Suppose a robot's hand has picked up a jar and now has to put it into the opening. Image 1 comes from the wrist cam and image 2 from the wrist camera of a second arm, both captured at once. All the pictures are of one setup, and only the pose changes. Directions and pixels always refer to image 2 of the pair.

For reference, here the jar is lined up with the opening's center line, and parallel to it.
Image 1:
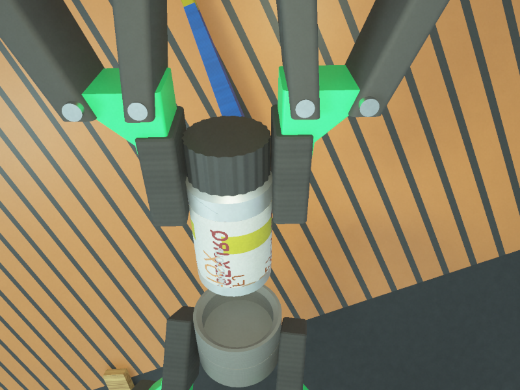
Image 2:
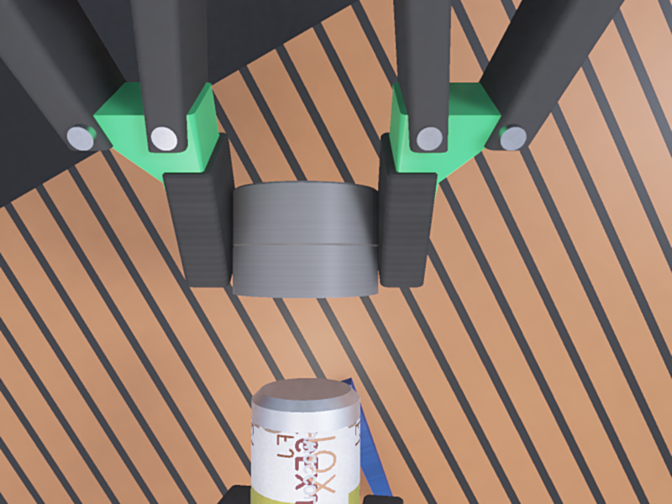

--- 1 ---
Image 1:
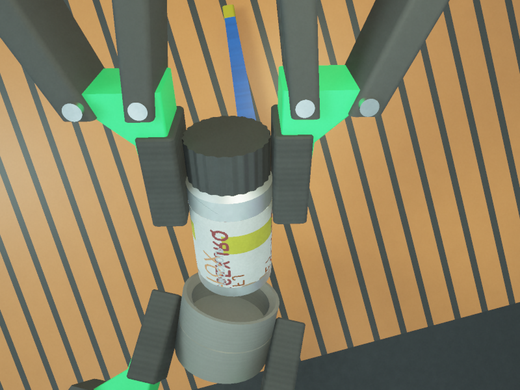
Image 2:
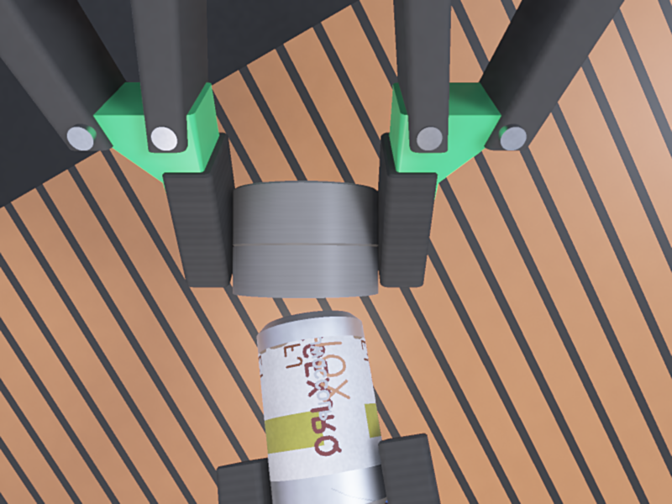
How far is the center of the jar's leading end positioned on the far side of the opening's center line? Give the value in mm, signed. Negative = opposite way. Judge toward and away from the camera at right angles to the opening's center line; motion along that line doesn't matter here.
2.5
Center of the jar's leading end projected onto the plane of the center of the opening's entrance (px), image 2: (308, 292)

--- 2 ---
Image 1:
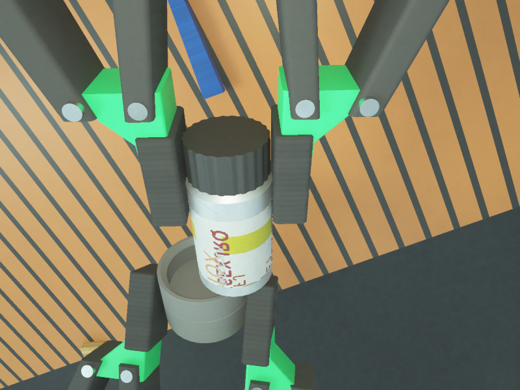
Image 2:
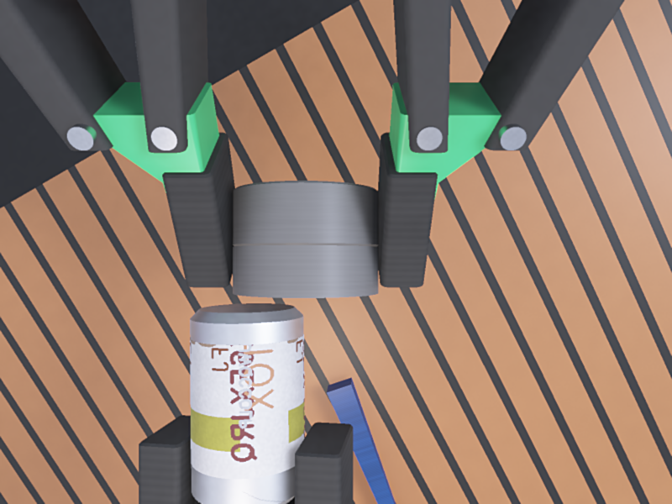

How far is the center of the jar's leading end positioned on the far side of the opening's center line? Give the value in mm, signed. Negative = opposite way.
-3.1
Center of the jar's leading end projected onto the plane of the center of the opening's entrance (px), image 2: (247, 294)
